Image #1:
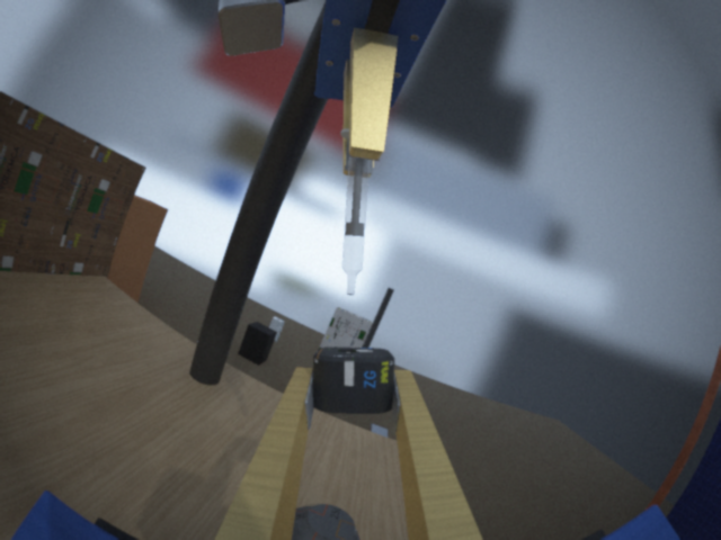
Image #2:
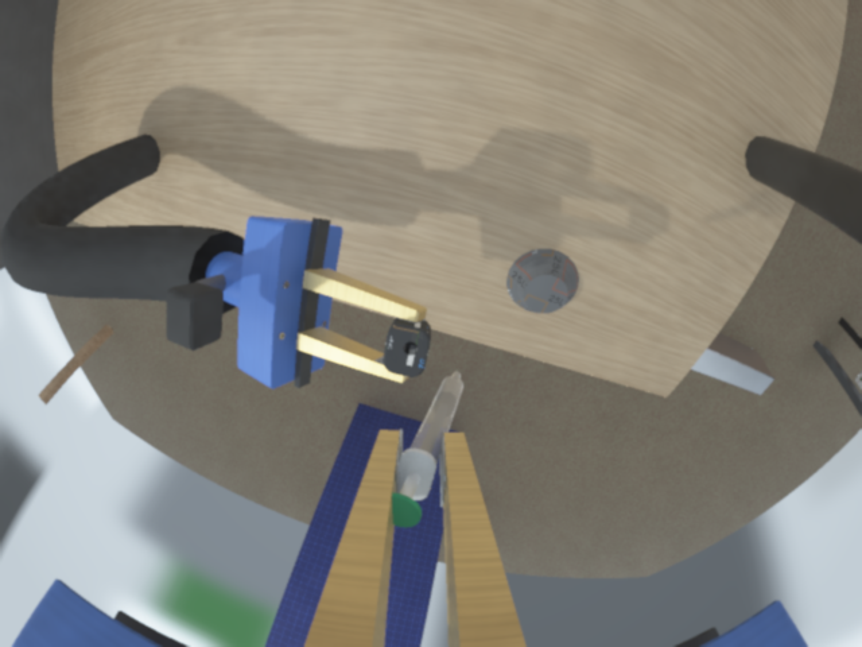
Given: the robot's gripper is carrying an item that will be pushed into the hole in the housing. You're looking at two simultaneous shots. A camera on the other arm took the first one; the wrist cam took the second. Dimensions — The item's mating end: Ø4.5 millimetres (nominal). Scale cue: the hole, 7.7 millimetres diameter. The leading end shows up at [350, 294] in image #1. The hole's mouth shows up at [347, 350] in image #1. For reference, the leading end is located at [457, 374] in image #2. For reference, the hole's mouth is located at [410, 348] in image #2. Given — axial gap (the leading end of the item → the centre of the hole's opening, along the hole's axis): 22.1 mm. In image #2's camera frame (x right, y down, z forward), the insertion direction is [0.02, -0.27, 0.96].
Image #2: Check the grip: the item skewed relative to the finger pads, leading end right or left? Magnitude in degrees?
right, 14°

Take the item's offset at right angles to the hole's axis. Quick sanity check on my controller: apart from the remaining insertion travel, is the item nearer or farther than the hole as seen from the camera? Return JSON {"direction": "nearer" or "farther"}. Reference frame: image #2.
{"direction": "farther"}

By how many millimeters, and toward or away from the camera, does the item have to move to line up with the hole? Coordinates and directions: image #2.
5 mm toward the camera.

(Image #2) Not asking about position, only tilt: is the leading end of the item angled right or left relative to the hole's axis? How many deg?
right, 12°
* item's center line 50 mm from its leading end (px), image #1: [357, 186]
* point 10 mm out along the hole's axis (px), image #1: [347, 324]
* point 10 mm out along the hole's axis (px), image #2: [409, 355]
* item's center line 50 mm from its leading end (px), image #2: [434, 430]
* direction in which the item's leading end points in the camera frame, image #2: [0.23, -0.26, 0.94]
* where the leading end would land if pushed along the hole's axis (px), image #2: [454, 358]
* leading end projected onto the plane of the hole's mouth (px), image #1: [349, 341]

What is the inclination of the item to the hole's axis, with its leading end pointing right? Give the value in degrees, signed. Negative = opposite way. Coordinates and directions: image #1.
-2

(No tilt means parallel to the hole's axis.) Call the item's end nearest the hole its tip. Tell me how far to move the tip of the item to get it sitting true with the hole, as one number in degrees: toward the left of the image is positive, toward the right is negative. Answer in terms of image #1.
-2°
